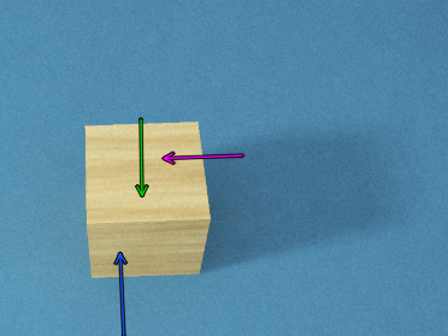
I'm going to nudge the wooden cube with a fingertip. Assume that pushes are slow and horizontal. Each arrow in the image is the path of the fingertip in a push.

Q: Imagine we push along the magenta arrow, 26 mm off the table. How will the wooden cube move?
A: It slides, and turns counterclockwise by about 30° (seen from above).
